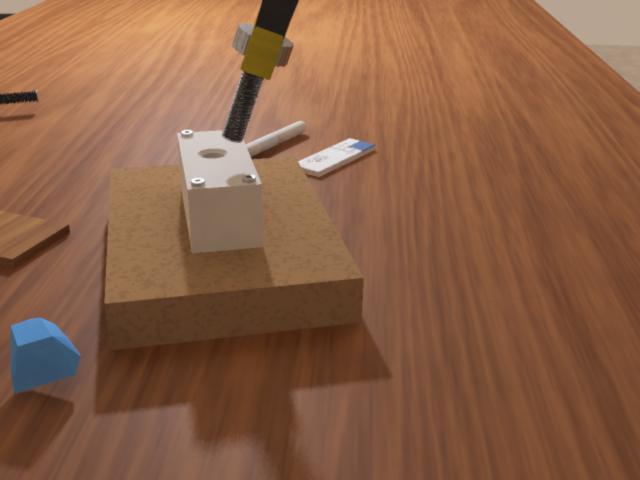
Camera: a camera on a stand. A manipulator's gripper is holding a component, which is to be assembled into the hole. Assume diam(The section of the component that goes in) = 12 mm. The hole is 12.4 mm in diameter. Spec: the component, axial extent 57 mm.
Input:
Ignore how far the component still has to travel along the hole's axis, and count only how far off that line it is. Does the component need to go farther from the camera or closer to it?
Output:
Farther from the camera, by 13 mm.
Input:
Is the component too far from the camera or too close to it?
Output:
Too close to the camera, by 13 mm.
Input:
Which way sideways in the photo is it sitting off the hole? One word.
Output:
right
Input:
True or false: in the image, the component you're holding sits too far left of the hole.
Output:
False
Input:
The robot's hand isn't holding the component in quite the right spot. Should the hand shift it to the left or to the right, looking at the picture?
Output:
It should shift it to the left.
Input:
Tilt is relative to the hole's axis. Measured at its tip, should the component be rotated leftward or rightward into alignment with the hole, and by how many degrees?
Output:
Rightward, 19°
